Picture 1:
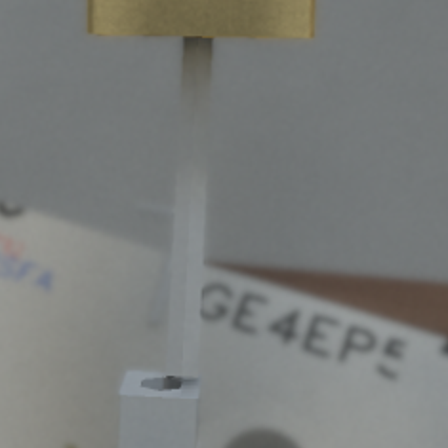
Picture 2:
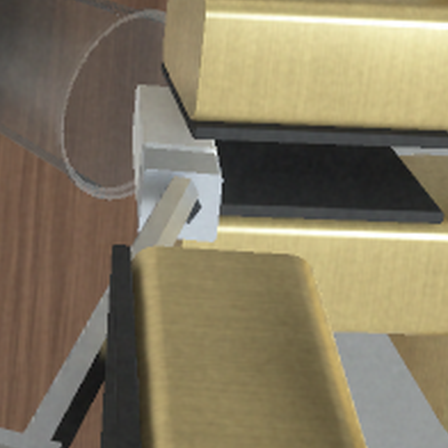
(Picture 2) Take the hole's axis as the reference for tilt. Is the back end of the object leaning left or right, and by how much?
Left, 15.8°
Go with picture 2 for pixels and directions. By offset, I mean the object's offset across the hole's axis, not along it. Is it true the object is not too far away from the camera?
Yes
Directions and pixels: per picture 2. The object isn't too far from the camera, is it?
No, it isn't.
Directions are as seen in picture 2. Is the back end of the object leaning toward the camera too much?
Yes
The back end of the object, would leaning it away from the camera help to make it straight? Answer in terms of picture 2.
Yes
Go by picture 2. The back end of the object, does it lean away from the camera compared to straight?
No
